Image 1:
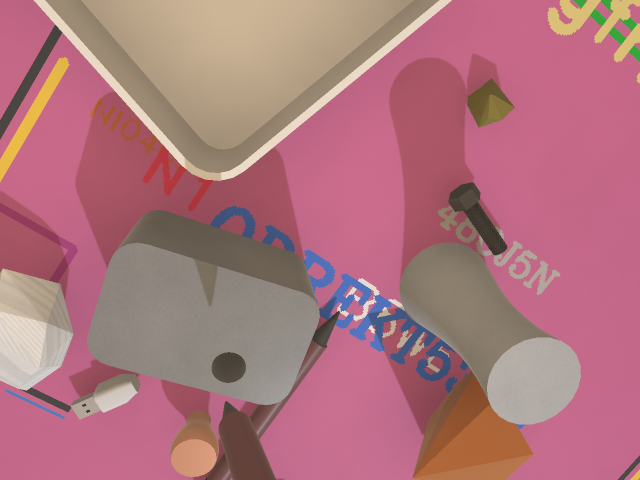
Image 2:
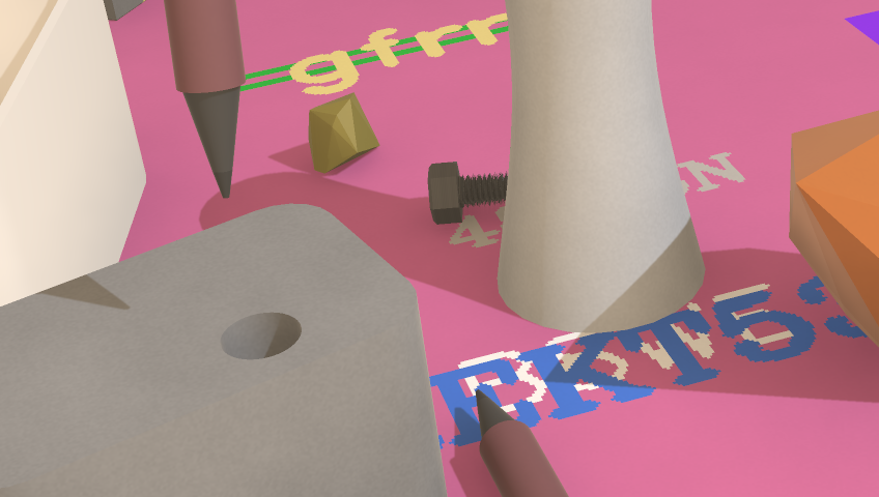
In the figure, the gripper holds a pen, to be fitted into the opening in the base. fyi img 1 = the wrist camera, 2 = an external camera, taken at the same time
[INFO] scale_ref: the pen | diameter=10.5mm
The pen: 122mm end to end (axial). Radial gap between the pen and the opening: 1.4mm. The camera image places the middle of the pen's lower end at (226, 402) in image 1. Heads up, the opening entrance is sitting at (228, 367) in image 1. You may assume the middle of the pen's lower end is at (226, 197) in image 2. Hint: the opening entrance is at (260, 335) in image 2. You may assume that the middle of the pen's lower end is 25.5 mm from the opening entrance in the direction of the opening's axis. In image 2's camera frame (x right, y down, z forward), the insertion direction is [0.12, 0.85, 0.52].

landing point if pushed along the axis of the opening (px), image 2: (255, 333)

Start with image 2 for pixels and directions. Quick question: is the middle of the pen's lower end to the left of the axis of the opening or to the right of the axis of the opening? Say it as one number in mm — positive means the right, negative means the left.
-0.7

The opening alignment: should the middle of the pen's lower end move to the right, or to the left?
right
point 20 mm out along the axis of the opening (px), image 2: (237, 229)
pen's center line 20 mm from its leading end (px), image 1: (236, 430)
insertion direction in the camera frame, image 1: [-0.13, -0.28, 0.95]

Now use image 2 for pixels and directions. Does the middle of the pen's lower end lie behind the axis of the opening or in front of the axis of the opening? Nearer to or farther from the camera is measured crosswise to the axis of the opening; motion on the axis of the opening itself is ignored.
behind

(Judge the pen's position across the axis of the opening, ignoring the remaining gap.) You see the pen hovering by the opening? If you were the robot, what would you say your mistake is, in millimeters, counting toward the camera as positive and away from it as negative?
-0.8 mm

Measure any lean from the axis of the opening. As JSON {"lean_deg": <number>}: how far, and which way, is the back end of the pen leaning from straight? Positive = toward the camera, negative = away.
{"lean_deg": -12.3}
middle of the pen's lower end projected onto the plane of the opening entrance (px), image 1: (228, 365)
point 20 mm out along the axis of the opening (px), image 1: (227, 396)

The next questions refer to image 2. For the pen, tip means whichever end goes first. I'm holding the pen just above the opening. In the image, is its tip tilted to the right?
No
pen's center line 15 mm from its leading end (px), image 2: (213, 101)
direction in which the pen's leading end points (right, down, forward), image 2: [0.09, 0.94, 0.32]

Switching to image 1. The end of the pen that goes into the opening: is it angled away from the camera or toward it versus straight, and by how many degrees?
Away from the camera, 8.0°

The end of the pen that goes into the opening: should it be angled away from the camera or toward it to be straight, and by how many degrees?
Toward the camera, 8.0°
